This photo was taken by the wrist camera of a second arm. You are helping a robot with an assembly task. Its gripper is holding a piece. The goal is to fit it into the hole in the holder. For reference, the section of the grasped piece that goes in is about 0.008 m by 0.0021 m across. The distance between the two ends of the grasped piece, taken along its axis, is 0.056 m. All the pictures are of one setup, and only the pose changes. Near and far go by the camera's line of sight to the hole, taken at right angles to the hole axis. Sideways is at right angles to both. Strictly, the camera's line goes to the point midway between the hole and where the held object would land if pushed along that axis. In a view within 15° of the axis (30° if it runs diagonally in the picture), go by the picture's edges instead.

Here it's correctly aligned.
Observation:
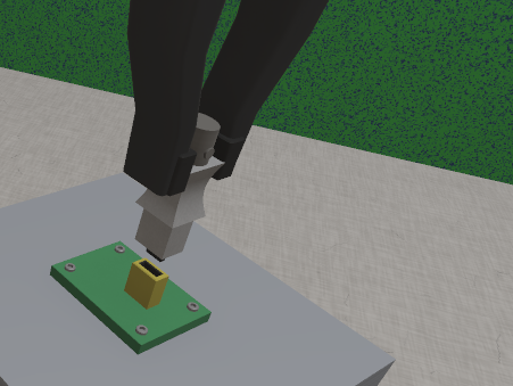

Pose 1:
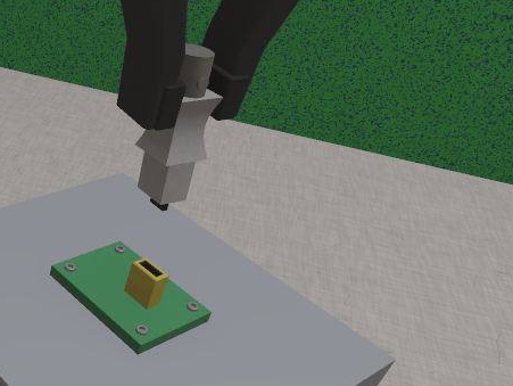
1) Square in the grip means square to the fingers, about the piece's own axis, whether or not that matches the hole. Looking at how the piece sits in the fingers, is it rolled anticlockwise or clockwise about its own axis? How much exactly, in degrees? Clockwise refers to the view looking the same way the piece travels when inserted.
1° clockwise
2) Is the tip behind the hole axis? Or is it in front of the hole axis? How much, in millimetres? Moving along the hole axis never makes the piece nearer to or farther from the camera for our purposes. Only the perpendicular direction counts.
2 mm behind
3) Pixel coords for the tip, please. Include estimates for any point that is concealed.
(158, 206)
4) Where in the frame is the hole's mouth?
(150, 268)
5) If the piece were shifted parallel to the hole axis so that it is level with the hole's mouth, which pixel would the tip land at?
(140, 262)

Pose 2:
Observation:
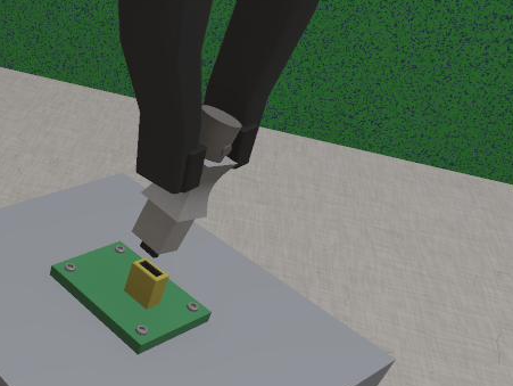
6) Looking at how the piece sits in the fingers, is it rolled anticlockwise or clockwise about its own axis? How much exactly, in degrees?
0°
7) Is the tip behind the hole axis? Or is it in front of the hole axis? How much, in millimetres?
3 mm in front
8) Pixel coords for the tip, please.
(148, 251)
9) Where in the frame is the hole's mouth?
(150, 268)
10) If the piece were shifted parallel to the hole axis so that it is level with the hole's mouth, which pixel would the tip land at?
(142, 271)

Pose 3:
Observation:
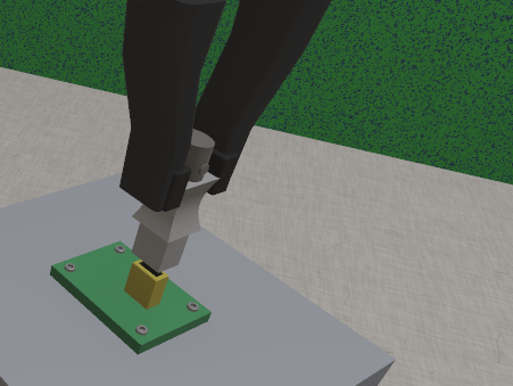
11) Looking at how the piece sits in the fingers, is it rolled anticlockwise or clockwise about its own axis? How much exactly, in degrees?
0°
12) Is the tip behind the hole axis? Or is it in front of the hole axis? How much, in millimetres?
0 mm
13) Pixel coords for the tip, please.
(151, 269)
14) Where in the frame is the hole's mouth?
(150, 268)
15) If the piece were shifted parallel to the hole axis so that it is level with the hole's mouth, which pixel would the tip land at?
(151, 269)

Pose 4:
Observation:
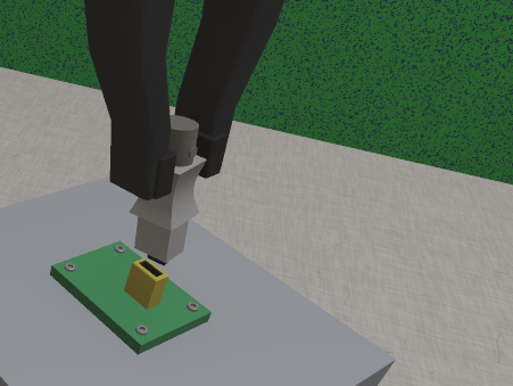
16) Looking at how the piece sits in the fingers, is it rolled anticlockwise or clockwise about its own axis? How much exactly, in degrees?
8° anticlockwise
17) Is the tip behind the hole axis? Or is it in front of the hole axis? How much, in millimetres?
1 mm behind
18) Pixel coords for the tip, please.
(157, 260)
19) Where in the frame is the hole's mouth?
(150, 268)
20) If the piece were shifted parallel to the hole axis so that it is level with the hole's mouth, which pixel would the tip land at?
(154, 268)

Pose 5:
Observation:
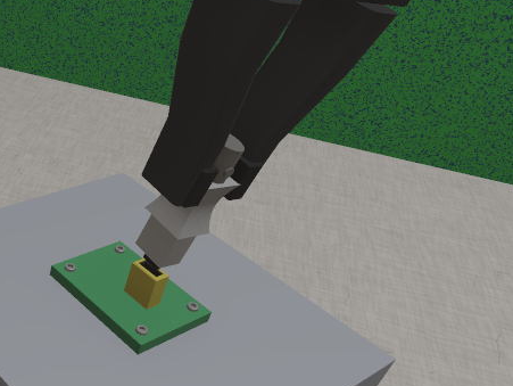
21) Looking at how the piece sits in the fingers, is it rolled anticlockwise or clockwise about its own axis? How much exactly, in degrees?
0°
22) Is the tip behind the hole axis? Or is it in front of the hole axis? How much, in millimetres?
0 mm
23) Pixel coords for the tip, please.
(151, 263)
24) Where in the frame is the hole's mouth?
(150, 268)
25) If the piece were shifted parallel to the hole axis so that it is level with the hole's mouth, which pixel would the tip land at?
(149, 267)
